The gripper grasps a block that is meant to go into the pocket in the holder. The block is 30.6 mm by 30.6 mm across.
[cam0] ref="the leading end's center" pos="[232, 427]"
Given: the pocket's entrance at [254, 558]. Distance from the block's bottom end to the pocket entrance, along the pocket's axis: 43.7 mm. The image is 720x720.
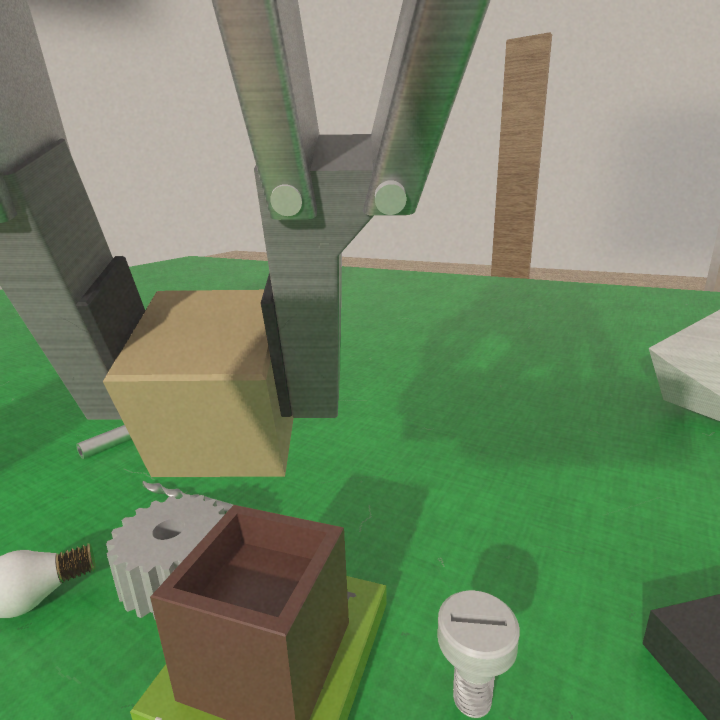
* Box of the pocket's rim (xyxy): [172, 513, 327, 617]
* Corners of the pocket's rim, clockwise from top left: [237, 513], [327, 532], [278, 617], [172, 587]
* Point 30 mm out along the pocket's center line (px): [242, 469]
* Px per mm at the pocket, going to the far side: 2.4
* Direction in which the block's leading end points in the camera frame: [0.02, 0.76, 0.65]
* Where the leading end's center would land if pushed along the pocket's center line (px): [251, 563]
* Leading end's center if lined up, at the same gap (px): [236, 424]
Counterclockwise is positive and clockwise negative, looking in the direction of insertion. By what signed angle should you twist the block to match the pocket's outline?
-18°
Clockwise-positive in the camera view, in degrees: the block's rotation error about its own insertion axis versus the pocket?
-18°
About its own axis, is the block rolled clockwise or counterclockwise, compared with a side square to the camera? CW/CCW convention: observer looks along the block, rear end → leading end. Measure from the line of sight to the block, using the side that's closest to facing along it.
Clockwise
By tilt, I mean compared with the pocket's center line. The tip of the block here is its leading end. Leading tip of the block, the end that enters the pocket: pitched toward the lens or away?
Away
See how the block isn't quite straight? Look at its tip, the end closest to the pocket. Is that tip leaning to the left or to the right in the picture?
Right
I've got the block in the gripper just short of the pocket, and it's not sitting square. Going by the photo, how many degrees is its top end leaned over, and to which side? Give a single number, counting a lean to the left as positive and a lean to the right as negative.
5°
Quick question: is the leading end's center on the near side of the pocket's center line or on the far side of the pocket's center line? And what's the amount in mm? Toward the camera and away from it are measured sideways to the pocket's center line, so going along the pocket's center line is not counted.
Near side, 1.8 mm
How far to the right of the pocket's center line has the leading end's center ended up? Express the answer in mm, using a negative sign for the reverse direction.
-1.1
